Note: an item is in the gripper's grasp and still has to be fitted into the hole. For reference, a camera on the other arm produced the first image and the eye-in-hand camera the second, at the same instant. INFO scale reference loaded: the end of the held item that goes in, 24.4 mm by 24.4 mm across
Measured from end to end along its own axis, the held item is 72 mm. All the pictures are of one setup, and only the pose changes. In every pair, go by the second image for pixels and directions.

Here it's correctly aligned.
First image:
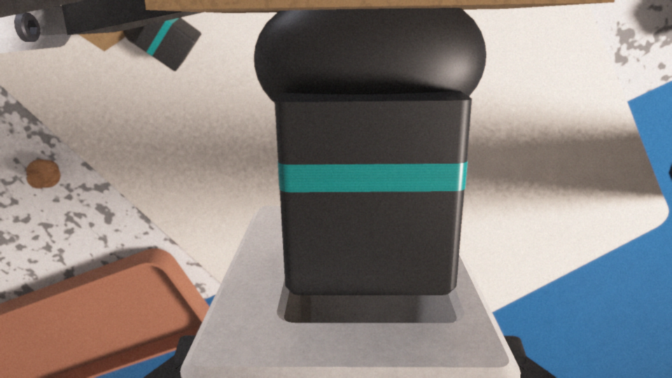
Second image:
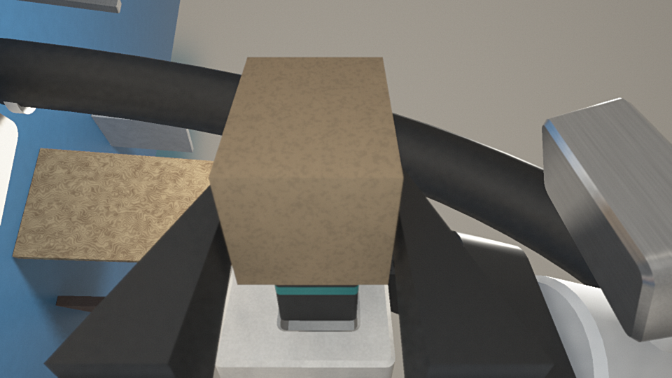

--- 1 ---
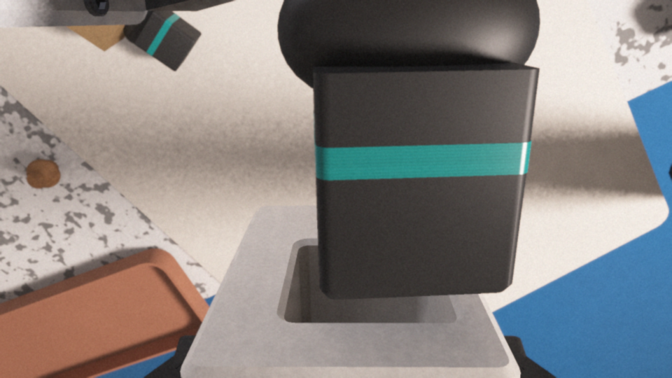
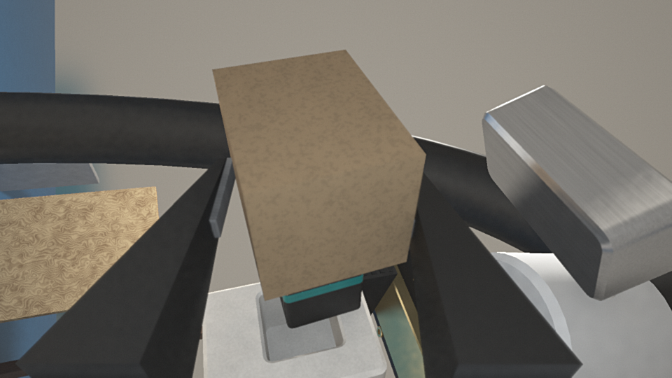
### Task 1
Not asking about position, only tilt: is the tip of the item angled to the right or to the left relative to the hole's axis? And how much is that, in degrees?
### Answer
0 deg
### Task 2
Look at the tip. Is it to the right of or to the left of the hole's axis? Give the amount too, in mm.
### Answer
right, 6.2 mm
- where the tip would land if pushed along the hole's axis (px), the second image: [316, 301]
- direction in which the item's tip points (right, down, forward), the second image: [0.00, 0.73, 0.68]
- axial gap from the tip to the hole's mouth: 7.3 mm

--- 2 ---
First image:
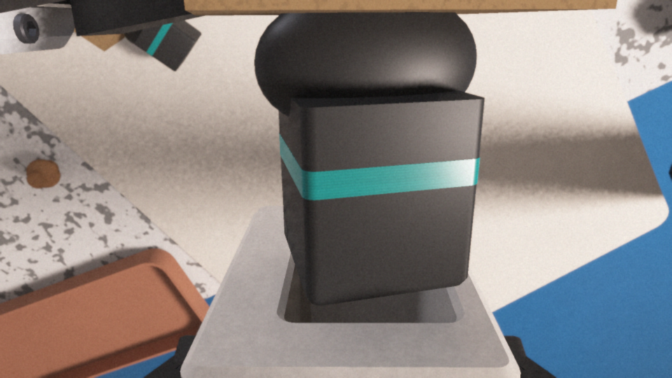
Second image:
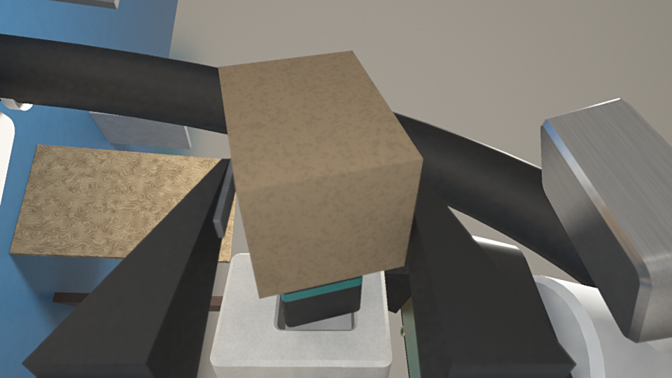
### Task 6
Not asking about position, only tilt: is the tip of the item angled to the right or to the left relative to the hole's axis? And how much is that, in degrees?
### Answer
0 deg
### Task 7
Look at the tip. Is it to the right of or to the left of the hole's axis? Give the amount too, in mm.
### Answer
left, 0.2 mm
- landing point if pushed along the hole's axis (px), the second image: [316, 293]
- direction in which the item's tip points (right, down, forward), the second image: [0.00, 0.73, 0.68]
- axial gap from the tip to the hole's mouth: 2.7 mm

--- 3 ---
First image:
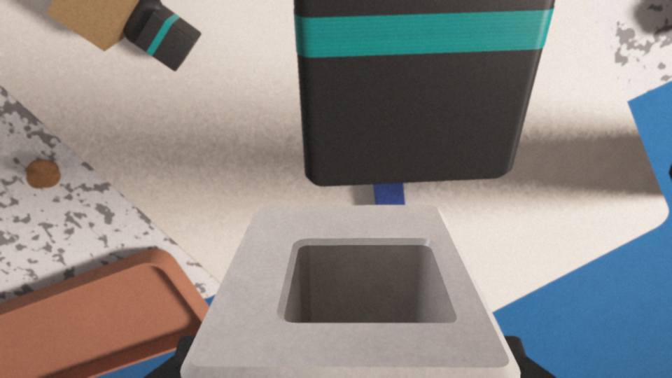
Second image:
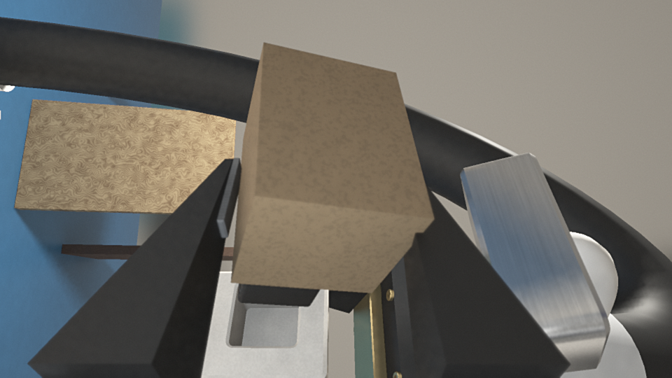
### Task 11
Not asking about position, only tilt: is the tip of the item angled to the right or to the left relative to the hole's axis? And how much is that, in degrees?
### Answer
left, 17 deg
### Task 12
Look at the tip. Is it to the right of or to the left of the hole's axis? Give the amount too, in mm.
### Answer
right, 6.8 mm
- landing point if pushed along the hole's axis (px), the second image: [282, 304]
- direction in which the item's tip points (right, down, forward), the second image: [-0.30, 0.61, 0.73]
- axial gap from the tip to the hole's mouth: 25.3 mm

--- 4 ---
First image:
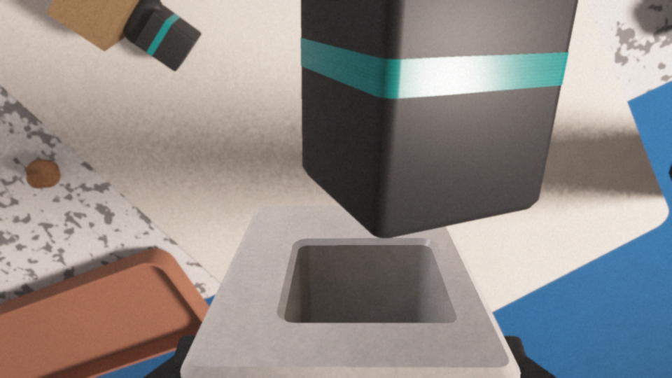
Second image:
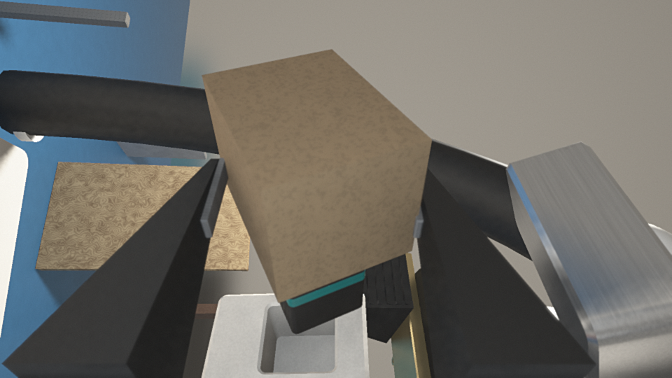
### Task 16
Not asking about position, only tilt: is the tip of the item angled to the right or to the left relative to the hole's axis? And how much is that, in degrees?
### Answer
left, 3 deg
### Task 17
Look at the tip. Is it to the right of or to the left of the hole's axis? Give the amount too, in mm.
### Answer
right, 7.8 mm
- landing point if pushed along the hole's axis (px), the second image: [318, 319]
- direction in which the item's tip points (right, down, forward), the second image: [0.00, 0.75, 0.66]
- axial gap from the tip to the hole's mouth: 17.4 mm
